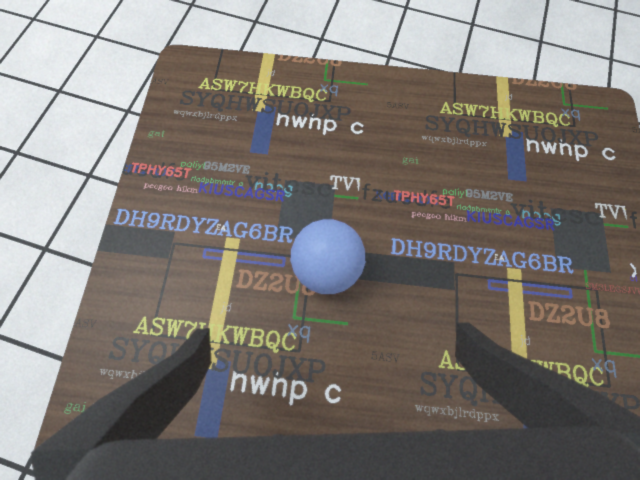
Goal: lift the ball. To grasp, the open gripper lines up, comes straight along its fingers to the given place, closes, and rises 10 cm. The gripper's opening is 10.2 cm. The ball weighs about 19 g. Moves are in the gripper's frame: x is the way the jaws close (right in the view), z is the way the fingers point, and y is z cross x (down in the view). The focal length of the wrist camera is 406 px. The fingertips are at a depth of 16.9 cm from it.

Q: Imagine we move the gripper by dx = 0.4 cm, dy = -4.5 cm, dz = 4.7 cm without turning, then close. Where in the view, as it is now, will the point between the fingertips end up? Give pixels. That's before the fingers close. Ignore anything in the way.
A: (335, 221)

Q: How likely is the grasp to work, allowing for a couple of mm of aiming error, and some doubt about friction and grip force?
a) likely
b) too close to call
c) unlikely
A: c

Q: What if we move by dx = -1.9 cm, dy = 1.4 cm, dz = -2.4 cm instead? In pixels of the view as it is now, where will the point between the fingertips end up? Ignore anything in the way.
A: (285, 407)

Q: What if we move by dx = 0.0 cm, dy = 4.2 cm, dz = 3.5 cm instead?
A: (330, 390)

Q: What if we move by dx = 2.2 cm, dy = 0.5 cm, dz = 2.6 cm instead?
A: (376, 328)
